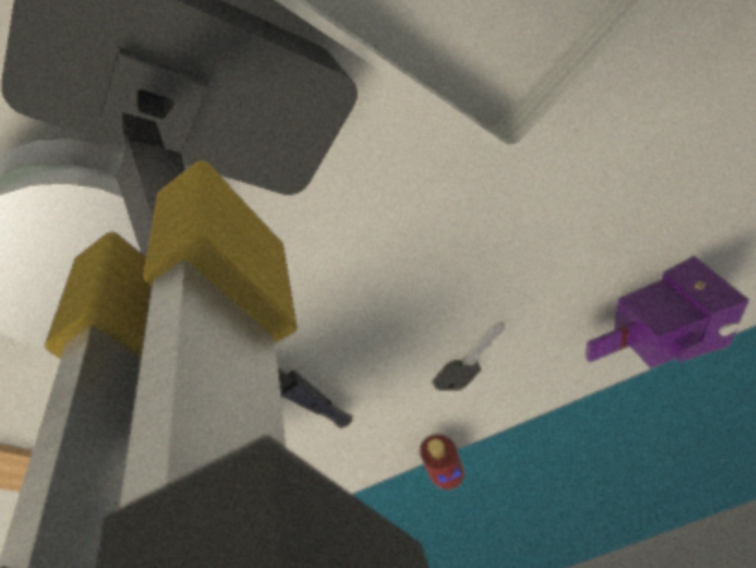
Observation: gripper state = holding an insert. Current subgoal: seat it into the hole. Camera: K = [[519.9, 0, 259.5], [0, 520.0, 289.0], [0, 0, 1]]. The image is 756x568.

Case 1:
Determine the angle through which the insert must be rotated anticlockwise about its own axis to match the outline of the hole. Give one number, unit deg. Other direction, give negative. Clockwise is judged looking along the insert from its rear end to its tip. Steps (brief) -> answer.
Across its tip, its midline runs from (119, 120) to (154, 129)
Matched to the hole, that would run from (119, 120) to (153, 130)
So it's rolled about 1° anticlockwise
Answer: -1
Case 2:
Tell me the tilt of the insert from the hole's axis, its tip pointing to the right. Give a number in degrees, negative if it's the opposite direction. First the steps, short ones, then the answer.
Tip at (136, 125)
20 mm back along its center line: (151, 176)
If it were straight, that would be at (141, 173)
The difference has a component of 10.1 px to the right
At about 5.42 px/mm, that's 10.1 / 5.42 = 1.9 mm
Its rear end leans asin(1.9 / 20) = 5° that way, so its tip points to the left
Answer: -5
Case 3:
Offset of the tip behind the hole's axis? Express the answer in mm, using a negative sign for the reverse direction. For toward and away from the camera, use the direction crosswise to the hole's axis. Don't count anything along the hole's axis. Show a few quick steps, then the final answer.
Tip at (136, 125), hole at (154, 105)
Gap along the axis ≈ 7.4 mm
Pushed straight in, it lands at (135, 110)
Its miss has a component of 3.9 px away from the viewer
Scale that way ≈ 4.34 px/mm
Offset = 3.9 / 4.34 = 0.9 mm
Answer: 0.9
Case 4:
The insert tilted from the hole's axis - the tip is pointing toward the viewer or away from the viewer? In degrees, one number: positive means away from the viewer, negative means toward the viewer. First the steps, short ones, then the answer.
If it were straight, the insert would be seen about 26° from end-on
It's seen about 28° from end-on
Its rear end leans 28 - 26 = 2° away from the viewer, so its tip points toward the viewer
Answer: -2
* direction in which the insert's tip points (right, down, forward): [-0.30, -0.69, 0.66]
